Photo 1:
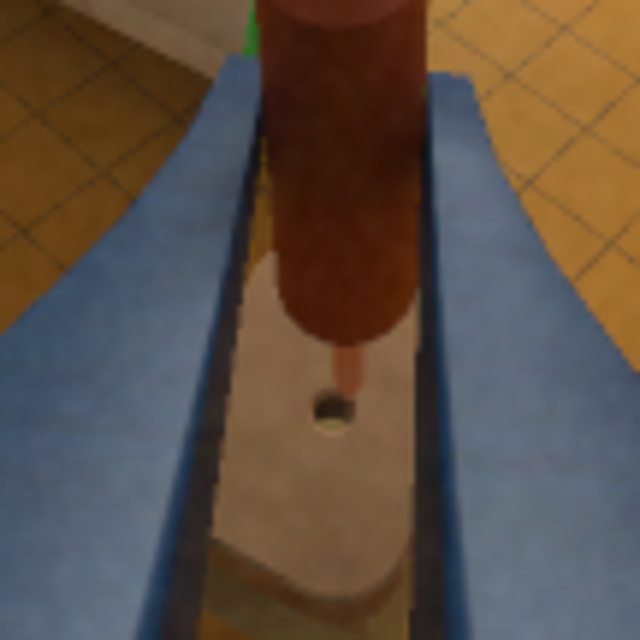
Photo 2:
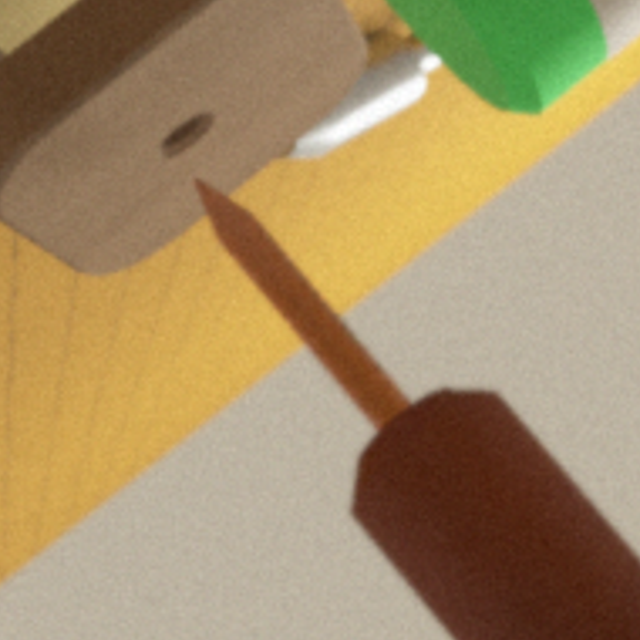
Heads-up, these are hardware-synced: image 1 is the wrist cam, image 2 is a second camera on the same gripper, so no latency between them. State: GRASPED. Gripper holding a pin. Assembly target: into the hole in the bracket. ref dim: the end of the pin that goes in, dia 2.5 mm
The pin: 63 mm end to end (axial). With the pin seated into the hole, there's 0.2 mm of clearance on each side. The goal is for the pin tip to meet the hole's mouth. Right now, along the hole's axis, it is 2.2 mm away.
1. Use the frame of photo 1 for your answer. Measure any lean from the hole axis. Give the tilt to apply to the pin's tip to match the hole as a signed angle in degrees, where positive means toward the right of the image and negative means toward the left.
-2°

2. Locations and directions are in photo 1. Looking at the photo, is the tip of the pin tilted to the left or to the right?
To the right.

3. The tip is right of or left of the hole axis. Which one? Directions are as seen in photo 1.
right

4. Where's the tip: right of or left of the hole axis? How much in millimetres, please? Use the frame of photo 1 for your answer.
1.3 mm right

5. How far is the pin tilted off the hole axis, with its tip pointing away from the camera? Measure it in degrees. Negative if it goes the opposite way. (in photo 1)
3

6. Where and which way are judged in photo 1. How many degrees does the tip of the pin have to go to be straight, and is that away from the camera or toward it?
3°, toward the camera

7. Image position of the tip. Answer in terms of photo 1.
(349, 397)

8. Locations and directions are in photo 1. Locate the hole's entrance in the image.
(332, 410)

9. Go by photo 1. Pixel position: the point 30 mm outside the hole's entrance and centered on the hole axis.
(340, 216)

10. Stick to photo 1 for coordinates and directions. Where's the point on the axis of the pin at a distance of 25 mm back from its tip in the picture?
(346, 250)

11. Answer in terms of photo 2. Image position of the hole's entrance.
(186, 135)

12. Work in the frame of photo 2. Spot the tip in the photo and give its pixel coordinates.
(196, 180)

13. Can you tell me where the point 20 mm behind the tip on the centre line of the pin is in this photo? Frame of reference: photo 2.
(414, 440)

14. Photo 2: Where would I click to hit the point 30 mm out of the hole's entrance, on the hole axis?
(518, 538)

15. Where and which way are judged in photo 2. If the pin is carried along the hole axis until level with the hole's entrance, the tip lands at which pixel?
(172, 151)

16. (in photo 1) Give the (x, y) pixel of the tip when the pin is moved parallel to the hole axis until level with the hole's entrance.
(348, 410)

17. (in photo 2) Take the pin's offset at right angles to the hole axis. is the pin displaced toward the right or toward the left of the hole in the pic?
toward the left

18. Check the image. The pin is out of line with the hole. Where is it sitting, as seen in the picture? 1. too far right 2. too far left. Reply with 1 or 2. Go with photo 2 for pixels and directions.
2
